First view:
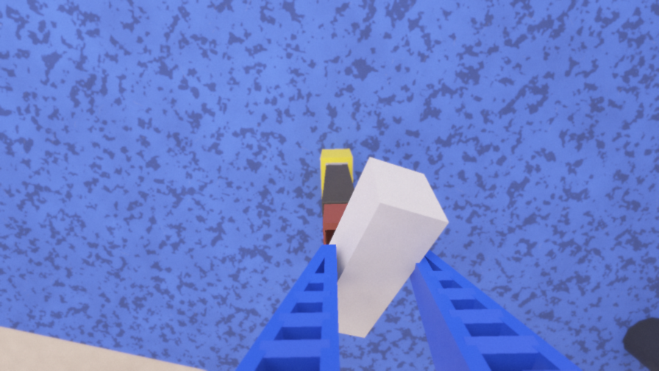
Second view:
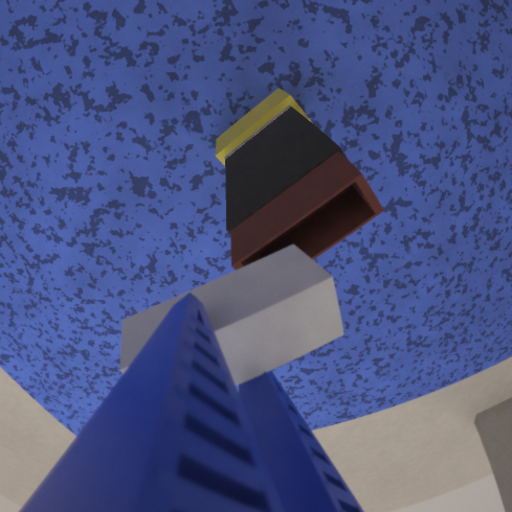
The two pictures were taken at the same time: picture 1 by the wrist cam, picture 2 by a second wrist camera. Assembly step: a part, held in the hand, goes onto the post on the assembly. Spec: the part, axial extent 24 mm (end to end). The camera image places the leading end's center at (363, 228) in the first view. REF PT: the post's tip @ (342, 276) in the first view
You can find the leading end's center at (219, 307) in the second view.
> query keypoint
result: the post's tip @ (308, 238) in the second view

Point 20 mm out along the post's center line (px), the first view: (343, 305)
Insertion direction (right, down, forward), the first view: [0.01, -0.27, 0.96]
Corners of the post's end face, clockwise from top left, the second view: (231, 265), (361, 173), (384, 210), (259, 294)
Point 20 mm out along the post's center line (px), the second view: (322, 274)
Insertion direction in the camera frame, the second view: [0.13, -0.54, 0.83]
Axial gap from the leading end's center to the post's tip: 17.6 mm
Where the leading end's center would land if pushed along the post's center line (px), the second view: (220, 273)
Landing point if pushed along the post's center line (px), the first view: (359, 211)
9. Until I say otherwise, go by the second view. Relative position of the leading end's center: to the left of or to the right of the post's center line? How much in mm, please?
30.8 mm left
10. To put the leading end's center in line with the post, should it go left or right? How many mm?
30.8 mm right
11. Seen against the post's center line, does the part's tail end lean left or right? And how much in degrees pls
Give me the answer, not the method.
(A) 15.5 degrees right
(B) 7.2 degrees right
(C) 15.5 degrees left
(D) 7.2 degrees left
A
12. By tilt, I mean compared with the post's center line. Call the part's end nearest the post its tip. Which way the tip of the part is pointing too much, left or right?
It points too much to the left.
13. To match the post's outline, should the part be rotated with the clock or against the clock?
against
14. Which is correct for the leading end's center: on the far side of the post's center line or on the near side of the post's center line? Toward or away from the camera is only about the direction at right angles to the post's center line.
Far side
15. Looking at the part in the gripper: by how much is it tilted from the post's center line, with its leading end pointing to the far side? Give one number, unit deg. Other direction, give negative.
+8.1
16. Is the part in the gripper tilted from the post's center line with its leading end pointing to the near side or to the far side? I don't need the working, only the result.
Far side
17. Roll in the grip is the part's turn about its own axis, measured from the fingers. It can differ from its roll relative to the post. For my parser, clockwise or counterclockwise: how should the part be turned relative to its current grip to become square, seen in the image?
counterclockwise
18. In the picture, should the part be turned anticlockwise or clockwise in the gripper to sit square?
anticlockwise
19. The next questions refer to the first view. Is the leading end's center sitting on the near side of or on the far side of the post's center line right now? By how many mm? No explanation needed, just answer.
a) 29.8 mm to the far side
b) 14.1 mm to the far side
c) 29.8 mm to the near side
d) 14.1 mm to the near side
c
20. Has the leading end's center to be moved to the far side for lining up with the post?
Yes
